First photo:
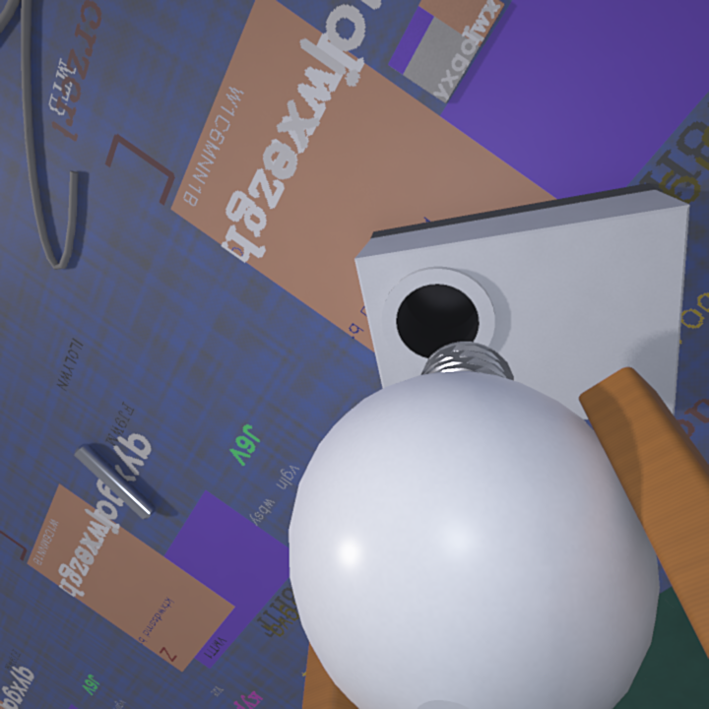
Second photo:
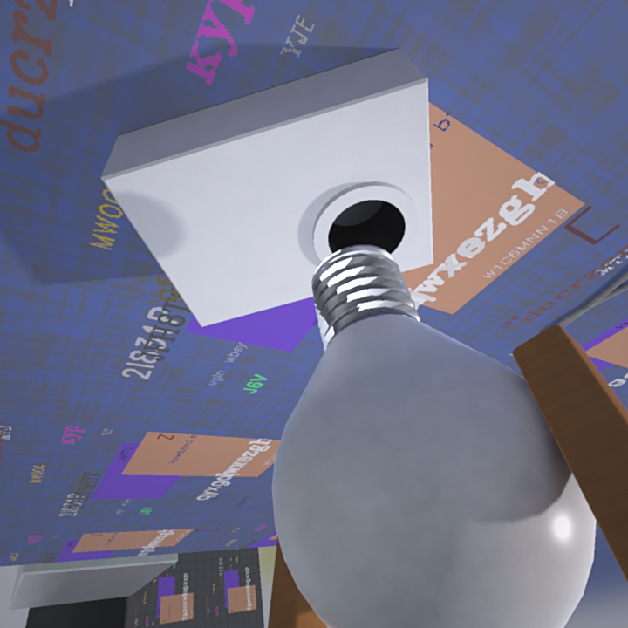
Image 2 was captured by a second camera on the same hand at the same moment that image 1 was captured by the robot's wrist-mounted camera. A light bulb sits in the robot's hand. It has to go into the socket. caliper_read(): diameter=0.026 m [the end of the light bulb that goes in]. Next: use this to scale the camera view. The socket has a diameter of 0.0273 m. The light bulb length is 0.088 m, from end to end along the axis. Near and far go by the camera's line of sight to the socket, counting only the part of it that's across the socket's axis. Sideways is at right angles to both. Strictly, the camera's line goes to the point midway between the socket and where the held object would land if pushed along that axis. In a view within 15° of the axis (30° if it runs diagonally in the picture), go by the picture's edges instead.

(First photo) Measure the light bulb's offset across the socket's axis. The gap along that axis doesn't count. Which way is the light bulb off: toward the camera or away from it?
Away from the camera, 5.4 mm.

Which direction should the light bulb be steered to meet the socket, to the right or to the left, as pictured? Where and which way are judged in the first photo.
It should be steered to the left.

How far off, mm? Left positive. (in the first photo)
-10.6 mm

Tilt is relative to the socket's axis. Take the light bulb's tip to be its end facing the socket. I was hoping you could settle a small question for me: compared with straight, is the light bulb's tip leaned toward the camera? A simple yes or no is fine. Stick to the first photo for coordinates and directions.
No

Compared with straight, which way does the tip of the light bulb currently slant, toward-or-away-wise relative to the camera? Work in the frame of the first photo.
Away from the camera

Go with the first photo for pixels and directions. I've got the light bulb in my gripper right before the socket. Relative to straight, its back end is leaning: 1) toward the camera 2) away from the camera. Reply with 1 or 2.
1
